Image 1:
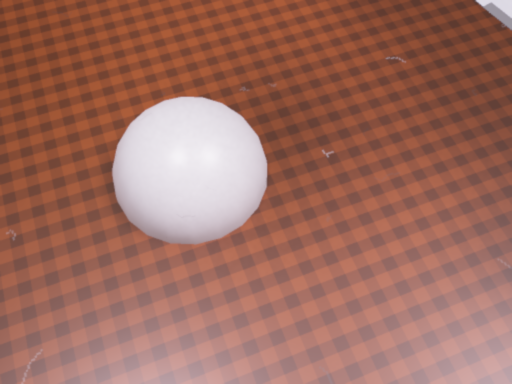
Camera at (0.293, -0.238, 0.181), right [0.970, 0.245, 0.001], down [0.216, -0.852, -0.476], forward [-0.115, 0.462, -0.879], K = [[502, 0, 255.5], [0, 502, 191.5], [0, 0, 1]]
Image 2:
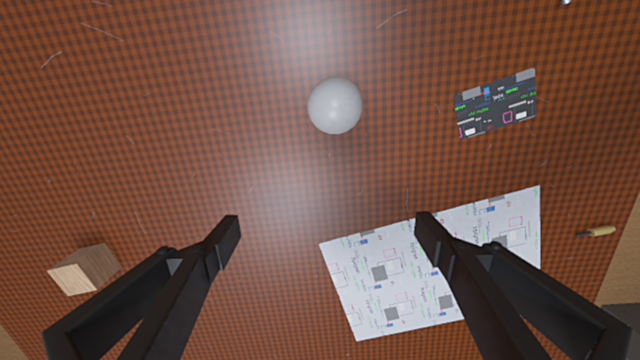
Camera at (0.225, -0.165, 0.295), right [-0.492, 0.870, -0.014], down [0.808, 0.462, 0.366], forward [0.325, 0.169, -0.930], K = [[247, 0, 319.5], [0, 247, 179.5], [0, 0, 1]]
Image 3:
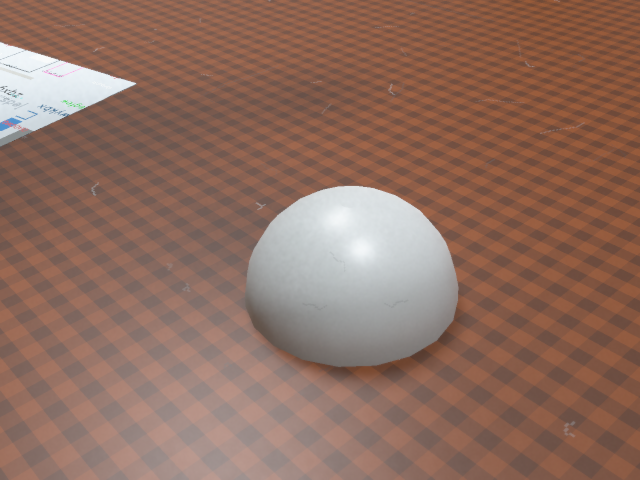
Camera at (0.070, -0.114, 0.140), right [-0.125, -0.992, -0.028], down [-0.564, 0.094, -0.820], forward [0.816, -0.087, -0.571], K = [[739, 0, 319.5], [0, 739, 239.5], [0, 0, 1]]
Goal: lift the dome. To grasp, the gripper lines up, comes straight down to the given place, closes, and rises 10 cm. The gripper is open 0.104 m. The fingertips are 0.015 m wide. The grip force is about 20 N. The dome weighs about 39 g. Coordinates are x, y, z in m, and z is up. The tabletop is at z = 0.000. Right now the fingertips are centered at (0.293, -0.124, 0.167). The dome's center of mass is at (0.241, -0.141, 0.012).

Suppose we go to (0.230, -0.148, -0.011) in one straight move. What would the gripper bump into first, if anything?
The table
